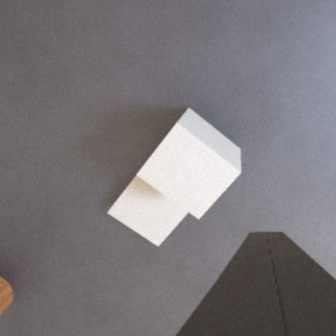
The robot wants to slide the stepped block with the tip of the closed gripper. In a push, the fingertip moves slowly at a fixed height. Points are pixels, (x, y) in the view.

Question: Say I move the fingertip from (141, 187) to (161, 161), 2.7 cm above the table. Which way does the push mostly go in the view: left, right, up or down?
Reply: up

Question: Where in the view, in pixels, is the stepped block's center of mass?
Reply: (184, 170)

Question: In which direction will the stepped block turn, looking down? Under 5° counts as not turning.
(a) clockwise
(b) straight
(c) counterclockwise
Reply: a
